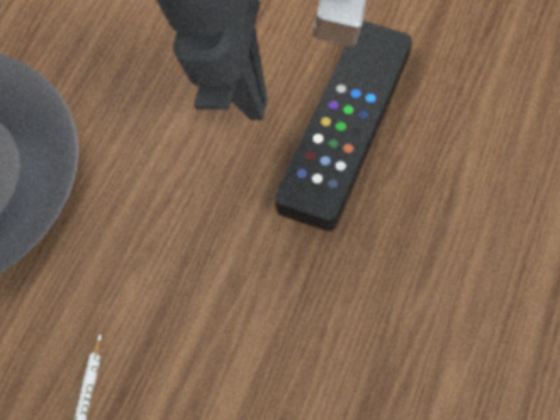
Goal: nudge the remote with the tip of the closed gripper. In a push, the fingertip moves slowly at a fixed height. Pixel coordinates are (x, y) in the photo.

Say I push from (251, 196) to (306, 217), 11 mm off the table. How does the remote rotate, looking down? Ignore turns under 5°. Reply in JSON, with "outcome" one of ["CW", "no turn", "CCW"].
{"outcome": "CCW"}
